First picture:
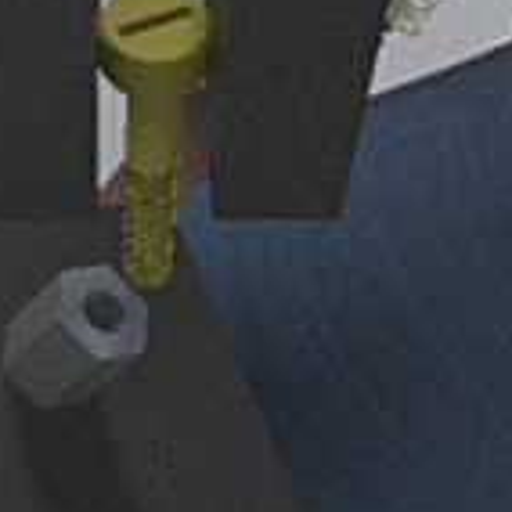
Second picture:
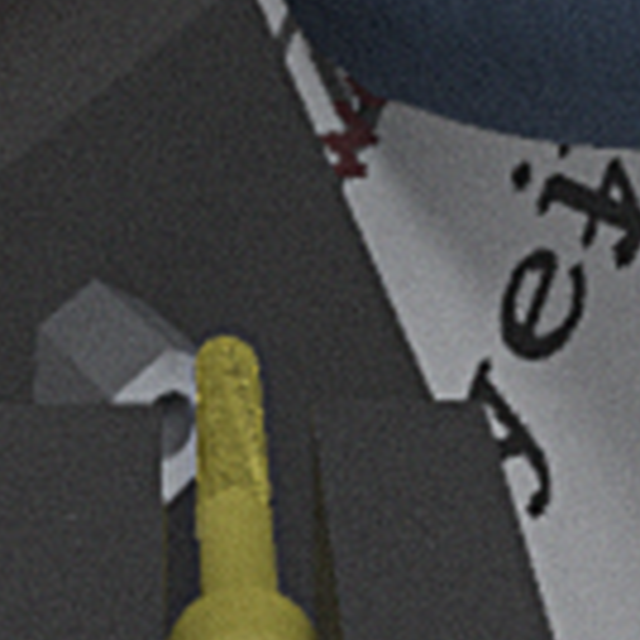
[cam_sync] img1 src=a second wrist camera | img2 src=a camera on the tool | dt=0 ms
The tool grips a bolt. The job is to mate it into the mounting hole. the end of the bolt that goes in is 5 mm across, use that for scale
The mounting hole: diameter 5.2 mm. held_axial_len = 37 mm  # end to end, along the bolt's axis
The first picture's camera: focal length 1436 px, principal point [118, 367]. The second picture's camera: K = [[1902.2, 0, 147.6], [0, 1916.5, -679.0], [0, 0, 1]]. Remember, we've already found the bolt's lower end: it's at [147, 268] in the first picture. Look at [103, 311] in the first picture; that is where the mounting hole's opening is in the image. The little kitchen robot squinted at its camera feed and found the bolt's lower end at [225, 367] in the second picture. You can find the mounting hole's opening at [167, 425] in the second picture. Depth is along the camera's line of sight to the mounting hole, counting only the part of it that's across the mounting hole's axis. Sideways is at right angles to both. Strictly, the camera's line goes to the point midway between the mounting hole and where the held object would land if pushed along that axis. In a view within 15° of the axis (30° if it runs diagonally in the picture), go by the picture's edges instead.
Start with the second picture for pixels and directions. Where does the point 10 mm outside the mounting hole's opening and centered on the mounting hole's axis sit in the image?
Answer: [237, 493]
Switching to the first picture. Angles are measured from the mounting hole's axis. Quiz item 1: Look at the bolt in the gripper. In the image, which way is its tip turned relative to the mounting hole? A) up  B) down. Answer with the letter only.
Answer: B
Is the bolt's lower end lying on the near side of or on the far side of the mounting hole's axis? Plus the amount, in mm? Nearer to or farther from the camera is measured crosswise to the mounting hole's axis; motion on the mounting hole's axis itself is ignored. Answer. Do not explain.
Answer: 6.0 mm to the far side
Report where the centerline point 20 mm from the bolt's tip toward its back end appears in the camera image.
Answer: [151, 148]
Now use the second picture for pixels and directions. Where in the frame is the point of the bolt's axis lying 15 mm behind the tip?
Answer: [233, 488]
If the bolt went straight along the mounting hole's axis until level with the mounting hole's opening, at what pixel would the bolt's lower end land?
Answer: [205, 350]
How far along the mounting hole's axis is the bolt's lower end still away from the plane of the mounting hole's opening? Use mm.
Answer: 3.0 mm
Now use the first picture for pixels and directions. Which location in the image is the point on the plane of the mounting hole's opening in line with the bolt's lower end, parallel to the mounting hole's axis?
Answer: [132, 281]
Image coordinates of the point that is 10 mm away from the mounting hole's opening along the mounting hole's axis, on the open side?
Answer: [154, 264]
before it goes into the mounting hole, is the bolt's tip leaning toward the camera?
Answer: no
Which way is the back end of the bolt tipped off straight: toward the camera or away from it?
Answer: The back end is tipped toward the camera.
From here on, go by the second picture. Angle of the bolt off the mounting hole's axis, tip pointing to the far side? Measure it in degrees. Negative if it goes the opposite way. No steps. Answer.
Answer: +22
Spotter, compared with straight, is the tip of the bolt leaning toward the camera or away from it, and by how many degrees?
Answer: Away from the camera, 22°
